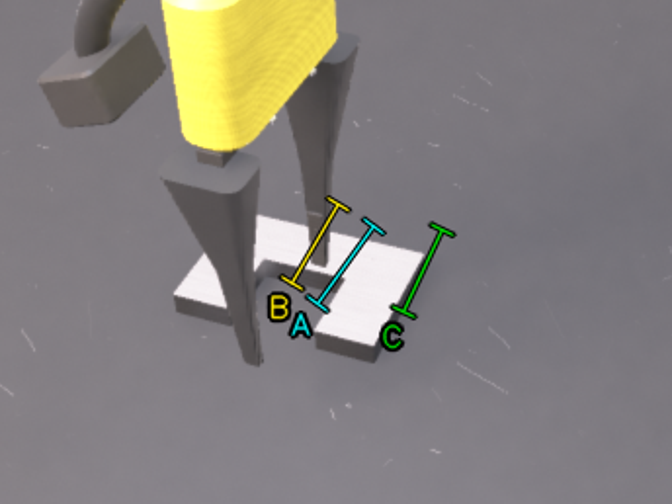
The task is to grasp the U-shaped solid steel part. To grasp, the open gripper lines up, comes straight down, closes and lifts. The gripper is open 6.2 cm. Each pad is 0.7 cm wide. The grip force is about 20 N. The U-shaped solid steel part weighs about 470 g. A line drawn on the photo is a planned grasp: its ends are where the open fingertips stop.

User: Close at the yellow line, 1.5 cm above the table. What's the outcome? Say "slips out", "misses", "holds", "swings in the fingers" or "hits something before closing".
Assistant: misses
